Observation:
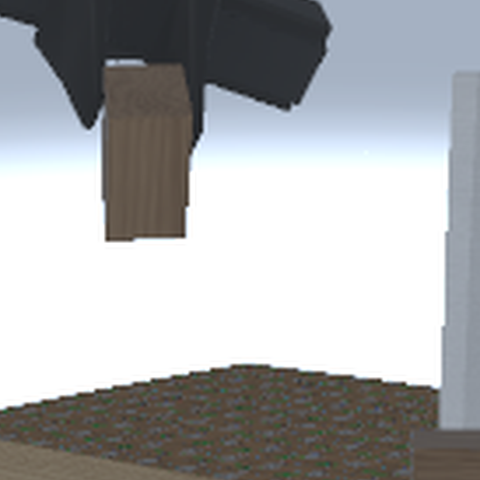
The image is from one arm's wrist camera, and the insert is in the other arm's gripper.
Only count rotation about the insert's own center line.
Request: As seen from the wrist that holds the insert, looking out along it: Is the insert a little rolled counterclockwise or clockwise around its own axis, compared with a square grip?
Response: Clockwise
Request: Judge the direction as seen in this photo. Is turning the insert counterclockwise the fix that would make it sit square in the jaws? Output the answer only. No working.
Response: No
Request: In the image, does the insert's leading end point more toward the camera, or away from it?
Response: Toward
